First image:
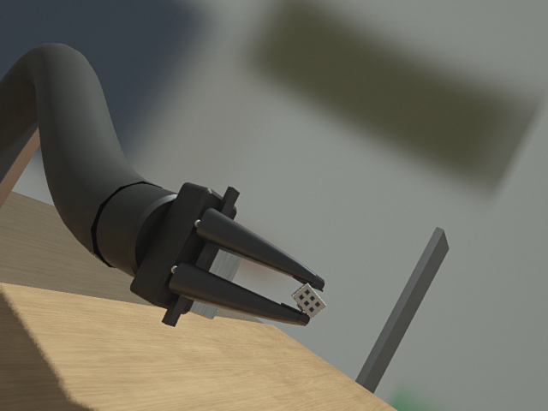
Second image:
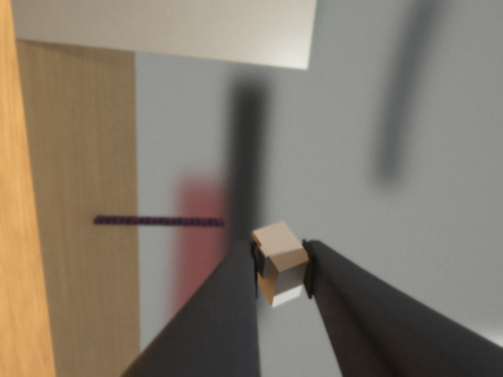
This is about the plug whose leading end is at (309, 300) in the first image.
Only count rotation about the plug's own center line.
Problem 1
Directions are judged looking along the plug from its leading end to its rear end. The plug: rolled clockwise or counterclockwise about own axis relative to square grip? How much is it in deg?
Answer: 26° clockwise
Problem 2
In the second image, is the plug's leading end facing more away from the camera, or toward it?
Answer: away
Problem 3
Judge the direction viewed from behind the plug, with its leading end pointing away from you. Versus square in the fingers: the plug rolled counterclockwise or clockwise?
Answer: counterclockwise
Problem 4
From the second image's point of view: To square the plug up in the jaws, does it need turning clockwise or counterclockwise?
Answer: clockwise
